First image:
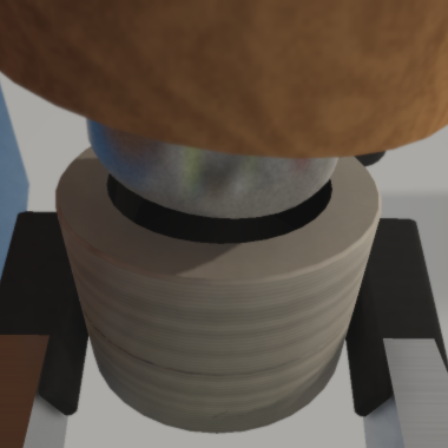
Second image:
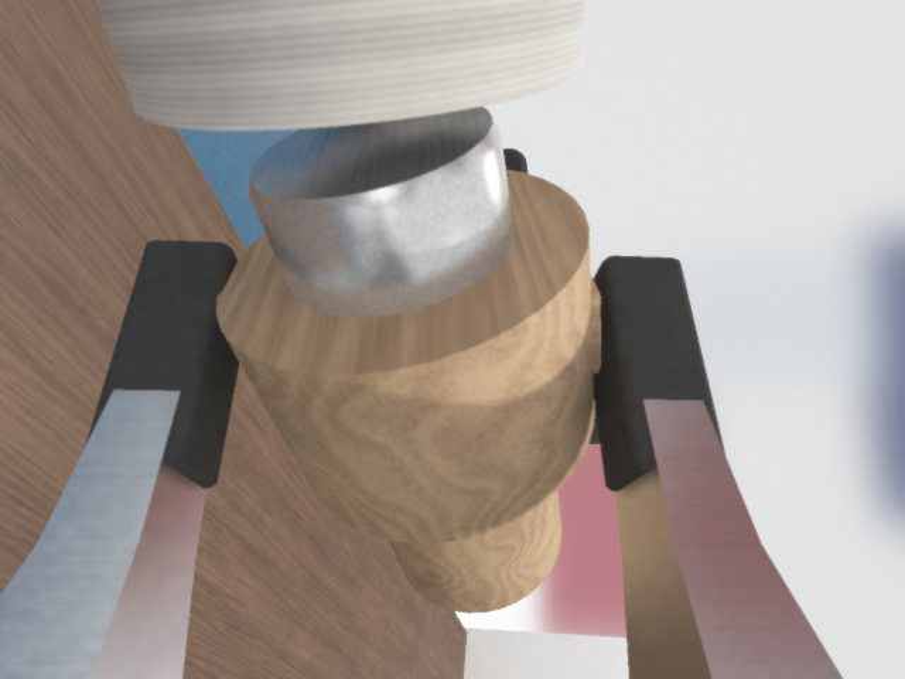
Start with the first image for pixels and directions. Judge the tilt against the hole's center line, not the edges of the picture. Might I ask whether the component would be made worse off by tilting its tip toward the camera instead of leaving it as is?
No
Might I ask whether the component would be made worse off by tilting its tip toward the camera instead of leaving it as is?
No
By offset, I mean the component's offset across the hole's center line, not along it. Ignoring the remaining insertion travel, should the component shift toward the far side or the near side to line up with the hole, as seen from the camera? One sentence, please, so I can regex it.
It should shift toward the far side.
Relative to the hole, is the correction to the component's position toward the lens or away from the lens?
Away from the lens
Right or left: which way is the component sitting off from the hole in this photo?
left
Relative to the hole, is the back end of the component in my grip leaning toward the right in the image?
Yes
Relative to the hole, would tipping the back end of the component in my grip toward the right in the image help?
No
